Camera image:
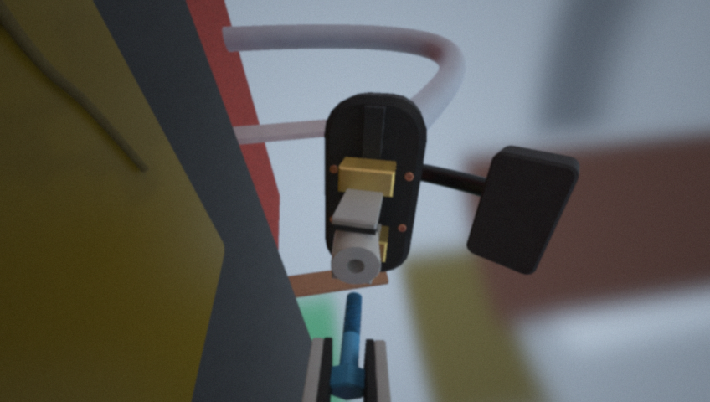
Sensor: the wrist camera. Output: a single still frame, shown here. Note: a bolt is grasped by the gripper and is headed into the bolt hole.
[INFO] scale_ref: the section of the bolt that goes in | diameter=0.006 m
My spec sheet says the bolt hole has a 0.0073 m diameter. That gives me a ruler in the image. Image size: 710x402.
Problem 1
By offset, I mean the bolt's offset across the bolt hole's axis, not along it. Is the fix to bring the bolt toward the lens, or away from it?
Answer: Toward the lens, 4.6 mm.
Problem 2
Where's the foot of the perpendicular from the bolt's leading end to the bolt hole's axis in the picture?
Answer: (355, 287)
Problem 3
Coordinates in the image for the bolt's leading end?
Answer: (354, 296)
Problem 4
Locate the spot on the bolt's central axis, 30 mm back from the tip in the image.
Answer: (347, 386)
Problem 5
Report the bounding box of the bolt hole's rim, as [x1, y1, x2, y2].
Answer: [346, 259, 364, 273]
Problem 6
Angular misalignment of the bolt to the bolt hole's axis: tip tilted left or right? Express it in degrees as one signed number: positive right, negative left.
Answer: +3
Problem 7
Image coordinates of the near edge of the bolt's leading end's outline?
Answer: (354, 291)
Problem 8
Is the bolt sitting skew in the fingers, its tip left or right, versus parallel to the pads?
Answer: Right
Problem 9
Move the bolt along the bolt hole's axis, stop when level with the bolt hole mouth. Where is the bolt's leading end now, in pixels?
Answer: (354, 275)
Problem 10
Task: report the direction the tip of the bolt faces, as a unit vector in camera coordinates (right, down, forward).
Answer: [0.07, -0.55, 0.83]
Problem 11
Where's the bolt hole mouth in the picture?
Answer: (355, 266)
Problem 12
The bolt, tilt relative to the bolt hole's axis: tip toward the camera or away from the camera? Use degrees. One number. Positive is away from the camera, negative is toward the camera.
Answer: -6
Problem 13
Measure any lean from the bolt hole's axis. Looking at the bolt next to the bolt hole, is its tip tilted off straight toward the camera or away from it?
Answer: Its tip is tilted off toward the camera.
